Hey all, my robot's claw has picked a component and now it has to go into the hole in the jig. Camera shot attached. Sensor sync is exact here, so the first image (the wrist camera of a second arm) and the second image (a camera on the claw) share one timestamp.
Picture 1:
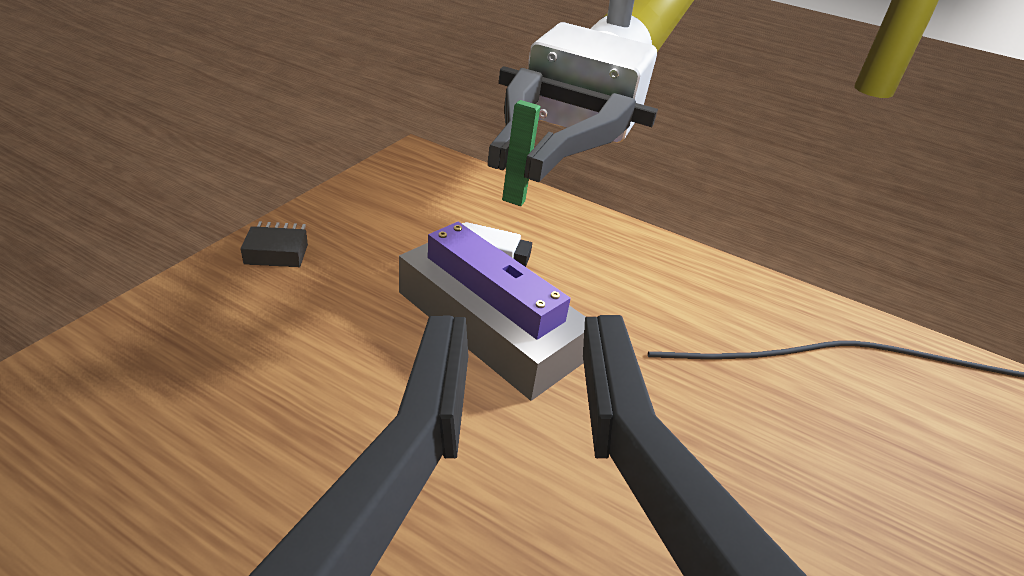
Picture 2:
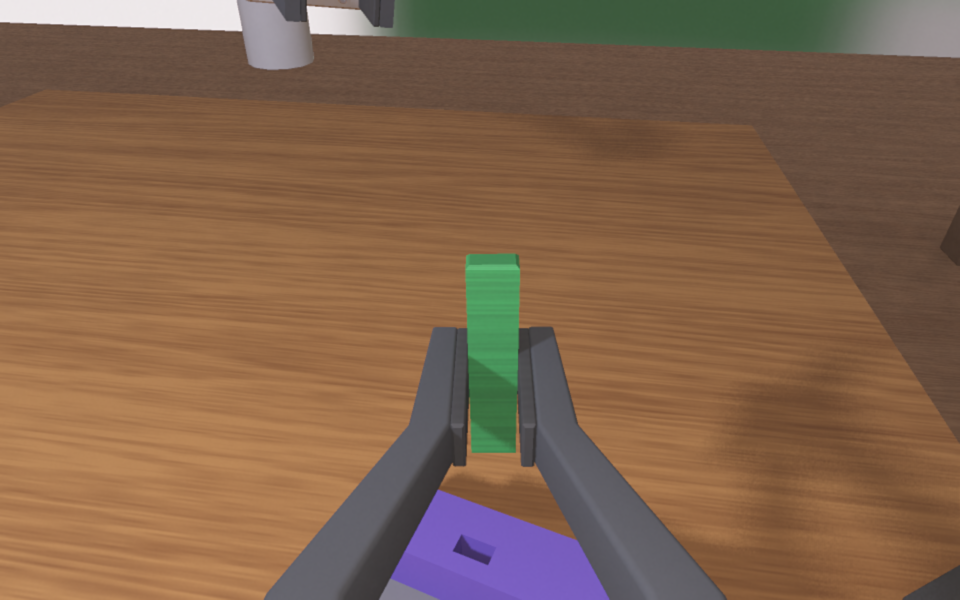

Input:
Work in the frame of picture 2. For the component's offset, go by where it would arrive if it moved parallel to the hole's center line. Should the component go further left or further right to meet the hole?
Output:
left
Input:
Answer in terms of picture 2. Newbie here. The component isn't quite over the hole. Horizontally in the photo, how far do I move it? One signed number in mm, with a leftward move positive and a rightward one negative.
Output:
+4.2 mm
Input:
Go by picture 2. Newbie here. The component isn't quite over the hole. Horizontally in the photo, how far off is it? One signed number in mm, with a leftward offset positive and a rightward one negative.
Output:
-4.2 mm
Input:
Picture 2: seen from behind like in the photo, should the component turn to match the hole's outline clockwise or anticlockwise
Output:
clockwise
